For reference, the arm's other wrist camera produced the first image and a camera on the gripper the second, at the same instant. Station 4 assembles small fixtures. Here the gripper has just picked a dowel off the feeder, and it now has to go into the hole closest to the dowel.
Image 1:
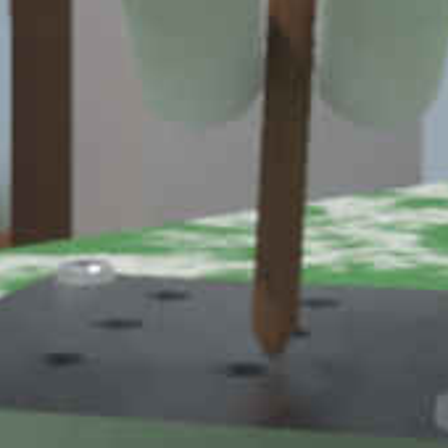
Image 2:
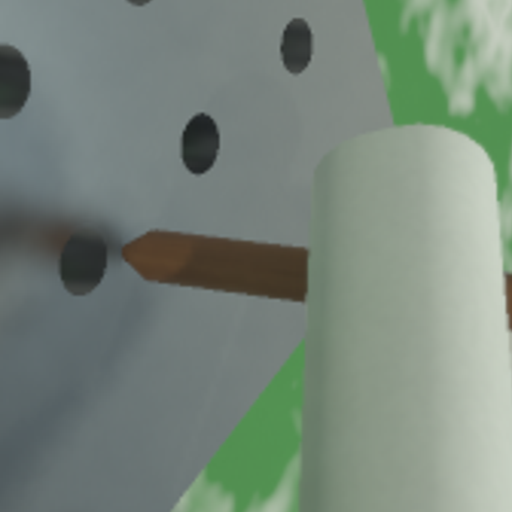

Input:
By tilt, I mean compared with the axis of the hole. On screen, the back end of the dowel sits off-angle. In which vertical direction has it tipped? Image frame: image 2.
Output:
Up
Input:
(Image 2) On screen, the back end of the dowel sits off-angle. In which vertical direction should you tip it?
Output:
Down
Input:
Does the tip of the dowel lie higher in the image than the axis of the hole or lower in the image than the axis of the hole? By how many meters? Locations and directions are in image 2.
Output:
0.0015 m higher
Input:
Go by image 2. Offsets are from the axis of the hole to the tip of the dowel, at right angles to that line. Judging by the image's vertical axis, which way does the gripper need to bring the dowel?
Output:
Down
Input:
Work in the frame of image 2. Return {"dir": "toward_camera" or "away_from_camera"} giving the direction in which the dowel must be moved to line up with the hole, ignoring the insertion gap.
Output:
{"dir": "toward_camera"}
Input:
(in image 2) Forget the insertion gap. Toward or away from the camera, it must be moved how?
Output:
Toward the camera
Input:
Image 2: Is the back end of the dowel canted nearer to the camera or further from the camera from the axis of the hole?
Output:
Further
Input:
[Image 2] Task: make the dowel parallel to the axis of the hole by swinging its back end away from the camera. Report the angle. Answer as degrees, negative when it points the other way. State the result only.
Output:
-4
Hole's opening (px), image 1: [241, 370]
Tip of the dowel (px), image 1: [273, 356]
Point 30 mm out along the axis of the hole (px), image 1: [244, 41]
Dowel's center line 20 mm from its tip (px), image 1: [284, 143]
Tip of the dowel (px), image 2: [126, 251]
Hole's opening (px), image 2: [83, 262]
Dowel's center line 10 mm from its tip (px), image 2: [226, 265]
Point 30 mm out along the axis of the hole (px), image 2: [396, 316]
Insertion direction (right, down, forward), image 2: [-0.91, -0.13, 0.39]
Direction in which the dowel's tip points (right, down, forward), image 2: [-0.94, -0.11, 0.32]
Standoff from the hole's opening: 0.0006 m
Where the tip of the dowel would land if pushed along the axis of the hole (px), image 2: [121, 251]
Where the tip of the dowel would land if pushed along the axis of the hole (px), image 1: [273, 362]
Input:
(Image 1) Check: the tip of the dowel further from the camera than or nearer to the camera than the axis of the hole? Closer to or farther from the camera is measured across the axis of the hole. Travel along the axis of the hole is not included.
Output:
Further
